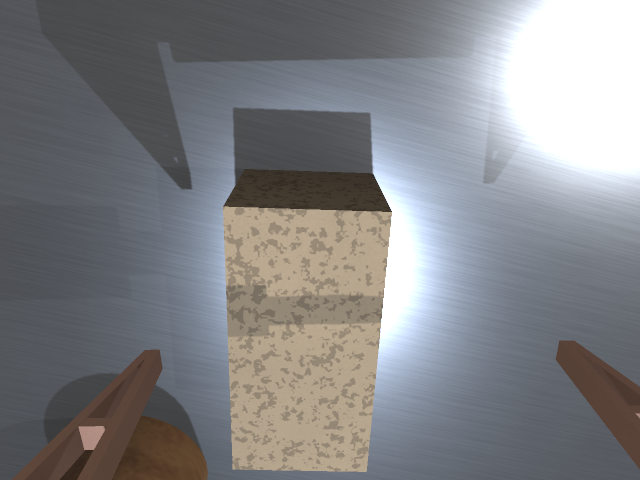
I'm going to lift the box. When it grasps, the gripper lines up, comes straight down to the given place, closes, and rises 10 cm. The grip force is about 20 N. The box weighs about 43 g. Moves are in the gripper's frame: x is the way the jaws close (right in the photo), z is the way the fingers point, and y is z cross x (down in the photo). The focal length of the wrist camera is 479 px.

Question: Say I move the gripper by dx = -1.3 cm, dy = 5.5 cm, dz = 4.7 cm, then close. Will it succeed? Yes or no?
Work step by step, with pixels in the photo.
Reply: Open fingertips: (184, 406) and (441, 400)
Their height above the table: 1.5 cm
Way in: clear.
The fingers overlap it by 2.8 cm from their tips.
Width at the pads: 4.3 cm
Once gripped, the pads press on it head-on.
Weight: about 43 g
Center of mass: (304, 317), 4.3 cm horizontally from the middle of where it's gripped
The pads can hold that.
Answer: Yes

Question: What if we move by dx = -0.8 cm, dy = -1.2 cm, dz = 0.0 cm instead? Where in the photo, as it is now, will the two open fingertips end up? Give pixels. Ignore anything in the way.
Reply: (120, 317) and (532, 308)

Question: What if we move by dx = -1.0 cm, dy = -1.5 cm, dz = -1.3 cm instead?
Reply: (84, 336) and (549, 325)
